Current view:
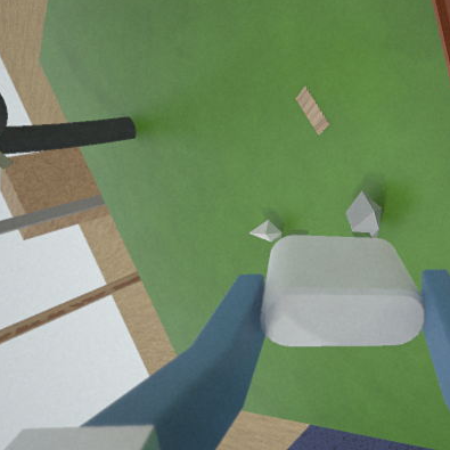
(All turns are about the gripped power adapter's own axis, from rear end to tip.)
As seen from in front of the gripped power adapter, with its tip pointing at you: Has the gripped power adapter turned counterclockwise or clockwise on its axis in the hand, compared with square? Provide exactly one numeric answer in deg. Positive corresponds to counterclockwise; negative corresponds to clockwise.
7
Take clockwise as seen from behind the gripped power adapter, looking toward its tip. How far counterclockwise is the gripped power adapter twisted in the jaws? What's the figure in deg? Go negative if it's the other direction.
-7
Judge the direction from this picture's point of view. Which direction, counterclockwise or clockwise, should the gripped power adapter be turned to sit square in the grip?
counterclockwise
